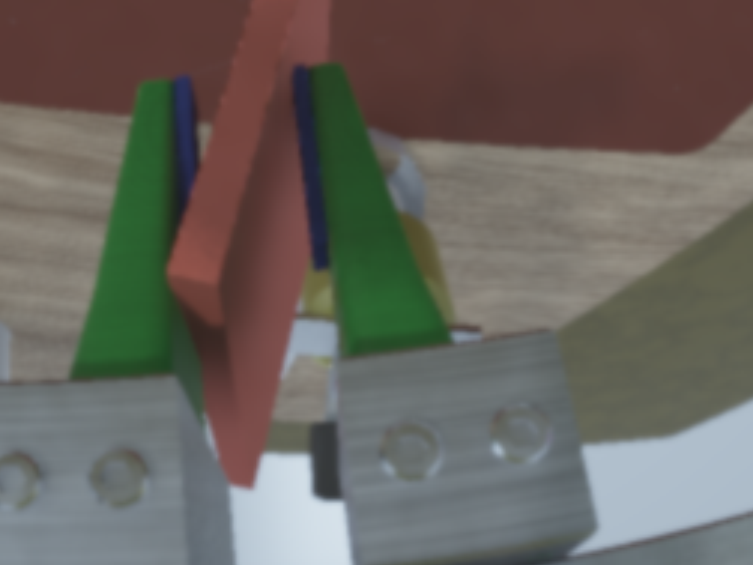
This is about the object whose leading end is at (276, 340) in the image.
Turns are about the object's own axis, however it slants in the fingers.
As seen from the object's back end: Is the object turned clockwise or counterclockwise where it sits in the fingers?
clockwise
